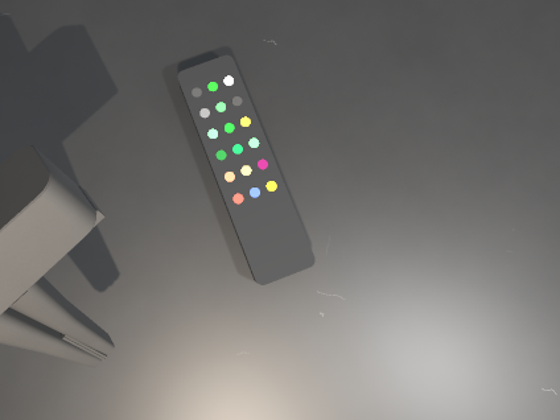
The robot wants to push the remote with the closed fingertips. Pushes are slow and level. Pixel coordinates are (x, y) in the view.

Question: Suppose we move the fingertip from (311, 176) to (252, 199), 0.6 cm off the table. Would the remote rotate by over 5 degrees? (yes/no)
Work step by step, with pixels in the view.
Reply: In the view, it goes mostly left.
The center of mass is at (243, 167).
The push's line passes below the center of mass.
Pushing left, below the center of mass, turns it clockwise.
Answer: yes
